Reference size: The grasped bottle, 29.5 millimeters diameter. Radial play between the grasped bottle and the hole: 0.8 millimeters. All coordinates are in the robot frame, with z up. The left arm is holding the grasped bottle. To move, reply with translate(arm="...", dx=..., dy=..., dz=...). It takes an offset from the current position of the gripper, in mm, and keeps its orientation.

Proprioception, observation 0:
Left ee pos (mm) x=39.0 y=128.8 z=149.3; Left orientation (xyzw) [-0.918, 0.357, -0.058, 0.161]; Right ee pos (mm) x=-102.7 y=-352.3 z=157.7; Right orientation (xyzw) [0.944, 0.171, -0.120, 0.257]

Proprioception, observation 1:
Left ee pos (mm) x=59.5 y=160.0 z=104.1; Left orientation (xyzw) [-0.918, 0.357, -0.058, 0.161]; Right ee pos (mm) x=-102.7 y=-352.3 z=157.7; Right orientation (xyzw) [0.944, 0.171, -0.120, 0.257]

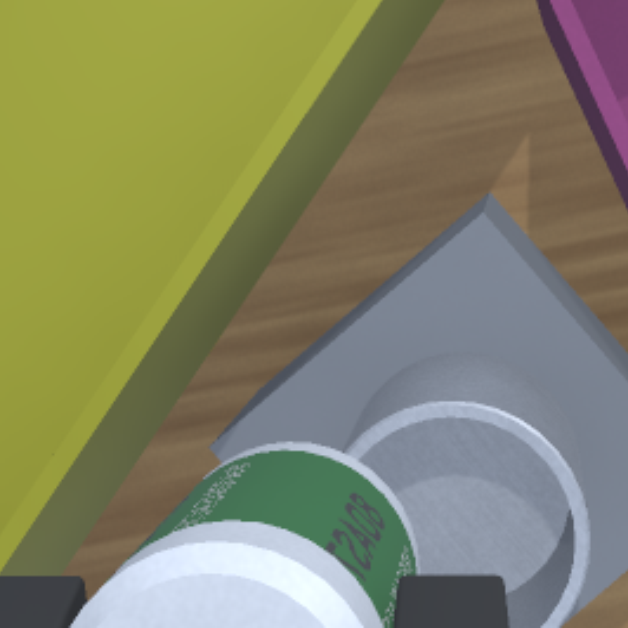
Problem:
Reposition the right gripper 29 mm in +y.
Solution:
translate(arm="right", dx=0.0, dy=29.0, dz=0.0)
